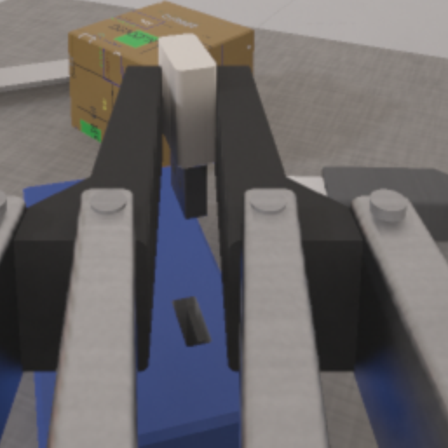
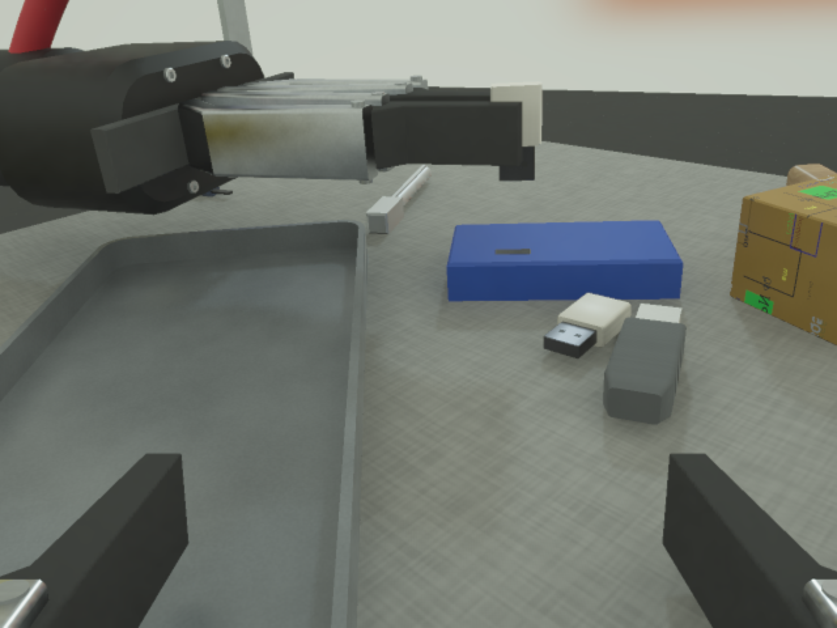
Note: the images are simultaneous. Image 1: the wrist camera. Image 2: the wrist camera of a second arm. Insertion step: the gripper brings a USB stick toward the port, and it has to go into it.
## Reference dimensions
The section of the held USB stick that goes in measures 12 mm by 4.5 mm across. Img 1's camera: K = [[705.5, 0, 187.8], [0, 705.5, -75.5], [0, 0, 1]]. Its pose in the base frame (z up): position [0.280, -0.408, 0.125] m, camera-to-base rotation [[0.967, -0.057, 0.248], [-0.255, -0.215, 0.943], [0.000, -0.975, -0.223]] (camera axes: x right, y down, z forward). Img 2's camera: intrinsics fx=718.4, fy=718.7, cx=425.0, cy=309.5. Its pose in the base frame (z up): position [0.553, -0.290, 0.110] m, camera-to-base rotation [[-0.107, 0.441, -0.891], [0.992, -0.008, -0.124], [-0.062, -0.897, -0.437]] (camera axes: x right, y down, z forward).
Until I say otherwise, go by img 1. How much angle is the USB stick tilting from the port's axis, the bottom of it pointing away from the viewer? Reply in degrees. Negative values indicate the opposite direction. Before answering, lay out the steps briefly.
Bottom at (188, 200)
30 mm back along its center line: (185, 58)
If it were straight, that would be at (188, 57)
The difference has a component of 0.3 px toward the viewer
At about 2.17 px/mm, that's 0.3 / 2.17 = 0.1 mm
Its upper end leans asin(0.1 / 30) = 0° that way
Answer: 0
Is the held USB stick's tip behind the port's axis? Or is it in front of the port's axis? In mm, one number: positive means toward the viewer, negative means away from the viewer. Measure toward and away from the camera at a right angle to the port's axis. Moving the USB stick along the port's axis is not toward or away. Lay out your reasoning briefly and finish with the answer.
Img 1: bottom at (188, 200), port at (191, 320)
Img 2: bottom at (516, 179), port at (512, 251)
Let g be the gap along the axis, d the offset away from img 1's camera, and s the offset to the right in img 1
s ≈ -0.5 mm
In img 1 it looks 20.6 mm out along the axis: 0.74 g + 0.67 d = 20.6
In img 2 it looks 1.7 mm across the axis (right is positive): 0.97 d - 0.26 s = 1.7
Solving: g = 26.4 mm, d = 1.6 mm
Answer: -1.6
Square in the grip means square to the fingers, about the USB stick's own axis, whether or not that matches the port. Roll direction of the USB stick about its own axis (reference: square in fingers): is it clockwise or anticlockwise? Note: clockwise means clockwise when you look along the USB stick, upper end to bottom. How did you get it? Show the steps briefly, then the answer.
Across its bottom, its midline runs from (177, 202) to (199, 198)
Square in the fingers, that would run from (177, 200) to (200, 200)
So it's rolled about 15° anticlockwise
Answer: anticlockwise
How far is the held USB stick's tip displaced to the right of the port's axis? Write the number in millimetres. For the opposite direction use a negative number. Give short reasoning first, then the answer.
Bottom at (188, 200), port at (191, 320)
Gap along the axis ≈ 26.4 mm
Pushed straight in, it lands at (188, 314)
Its miss has a component of 2.4 px to the left
Scale that way ≈ 4.91 px/mm
Offset = 2.4 / 4.91 = 0.5 mm
Answer: -0.5
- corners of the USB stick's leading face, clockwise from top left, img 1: (170, 184), (191, 181), (208, 216), (185, 220)
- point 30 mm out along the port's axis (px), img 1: (191, 188)
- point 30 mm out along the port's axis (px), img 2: (511, 169)
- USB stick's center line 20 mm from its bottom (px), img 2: (516, 119)
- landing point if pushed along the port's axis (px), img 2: (517, 251)
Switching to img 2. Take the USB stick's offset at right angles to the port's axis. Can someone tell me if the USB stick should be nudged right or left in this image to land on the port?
It should be nudged left.
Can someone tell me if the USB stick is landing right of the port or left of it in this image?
It's landing right of it.
